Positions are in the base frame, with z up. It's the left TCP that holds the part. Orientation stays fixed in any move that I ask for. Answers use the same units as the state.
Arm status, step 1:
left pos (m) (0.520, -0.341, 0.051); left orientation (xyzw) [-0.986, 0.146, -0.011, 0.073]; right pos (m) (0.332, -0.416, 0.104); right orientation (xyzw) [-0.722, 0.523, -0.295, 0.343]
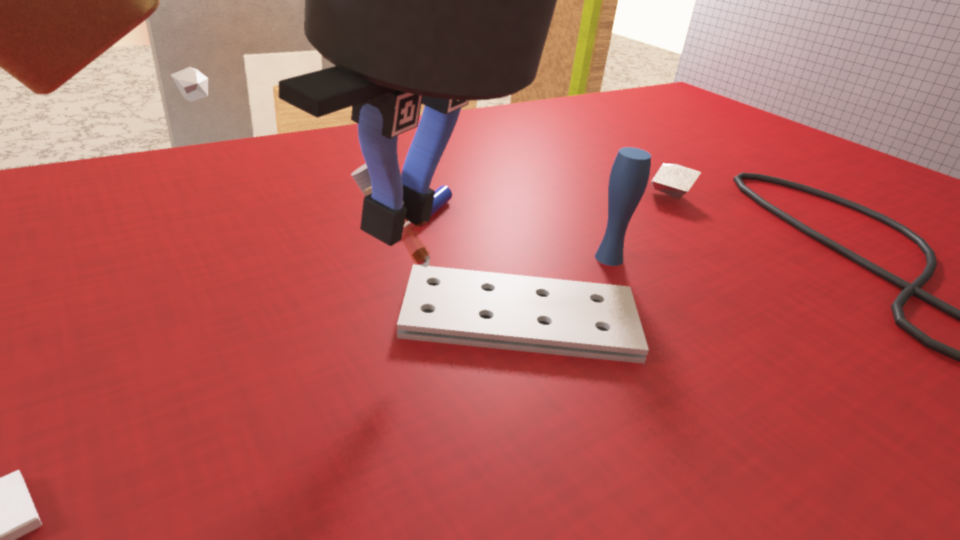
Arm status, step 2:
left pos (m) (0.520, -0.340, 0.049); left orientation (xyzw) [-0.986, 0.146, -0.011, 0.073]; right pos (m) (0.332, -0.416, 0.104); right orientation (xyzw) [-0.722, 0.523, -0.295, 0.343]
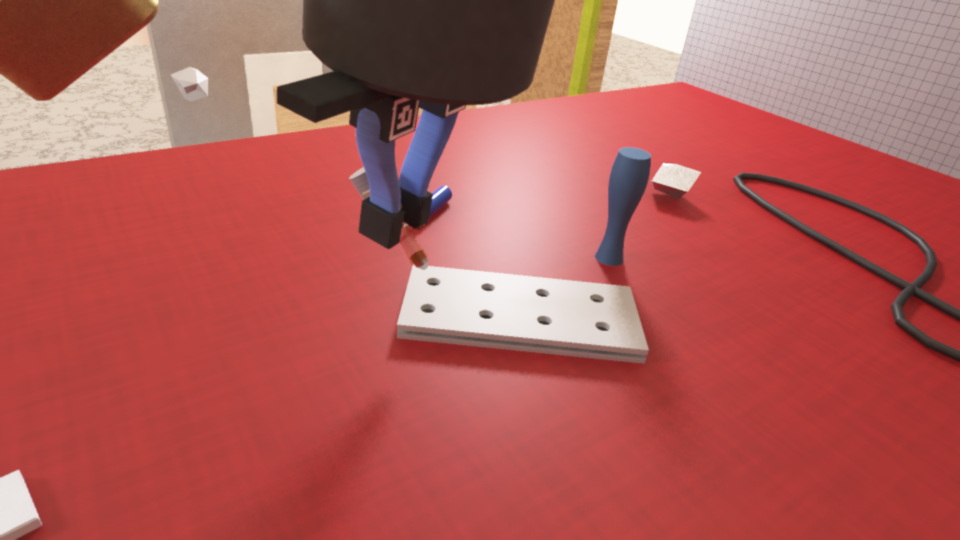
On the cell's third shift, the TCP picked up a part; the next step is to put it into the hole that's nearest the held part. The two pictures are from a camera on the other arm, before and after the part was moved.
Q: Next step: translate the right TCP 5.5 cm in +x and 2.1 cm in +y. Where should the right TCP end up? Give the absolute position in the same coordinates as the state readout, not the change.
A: (0.387, -0.395, 0.104)

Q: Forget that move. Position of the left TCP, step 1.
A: (0.520, -0.341, 0.051)
